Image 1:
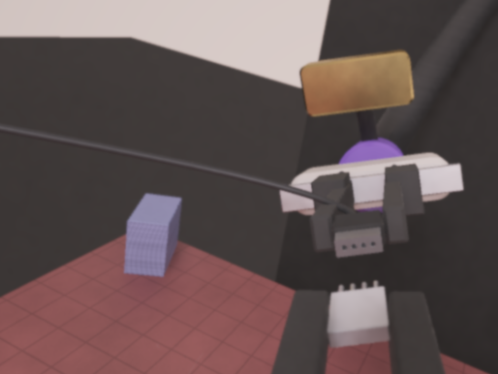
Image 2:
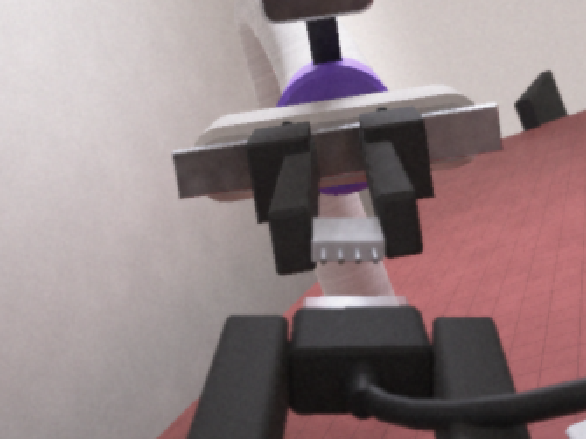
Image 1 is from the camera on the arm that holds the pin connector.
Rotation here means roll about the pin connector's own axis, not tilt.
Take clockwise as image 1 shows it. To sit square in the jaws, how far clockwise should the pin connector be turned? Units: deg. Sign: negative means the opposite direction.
+8

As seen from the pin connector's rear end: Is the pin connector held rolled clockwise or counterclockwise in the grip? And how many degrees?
Counterclockwise, 8 degrees
